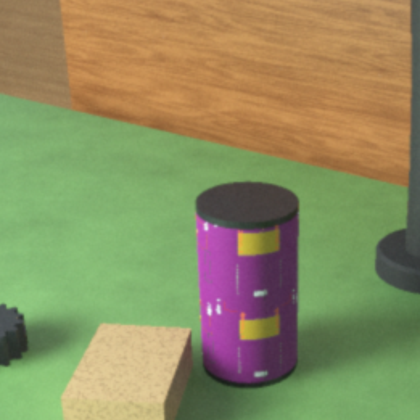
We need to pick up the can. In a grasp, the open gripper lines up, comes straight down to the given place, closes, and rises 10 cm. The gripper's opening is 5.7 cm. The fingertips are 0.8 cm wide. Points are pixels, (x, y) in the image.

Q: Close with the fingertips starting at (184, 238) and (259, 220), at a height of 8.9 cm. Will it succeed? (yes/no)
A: no
